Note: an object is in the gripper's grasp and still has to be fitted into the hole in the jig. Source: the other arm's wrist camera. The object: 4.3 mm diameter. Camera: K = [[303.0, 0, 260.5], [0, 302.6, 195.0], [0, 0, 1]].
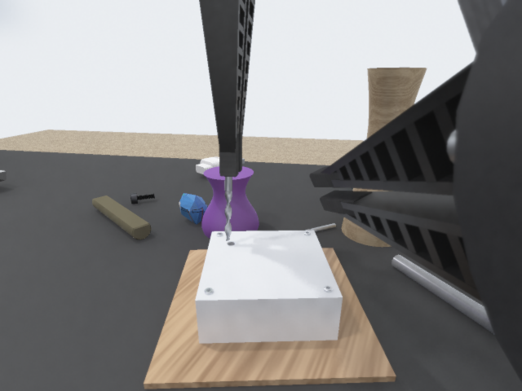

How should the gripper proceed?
Swing the object's upper end 3° to the left and 7° nearer to the camera, pivoting on its bottom. Move the object 2 mm to the right and 1 mm further from the camera. Then push it straight in.
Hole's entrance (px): (231, 243)
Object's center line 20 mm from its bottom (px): (228, 207)
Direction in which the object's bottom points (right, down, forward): [-0.04, 0.97, 0.24]
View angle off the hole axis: 60°
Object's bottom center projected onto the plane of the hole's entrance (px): (228, 244)
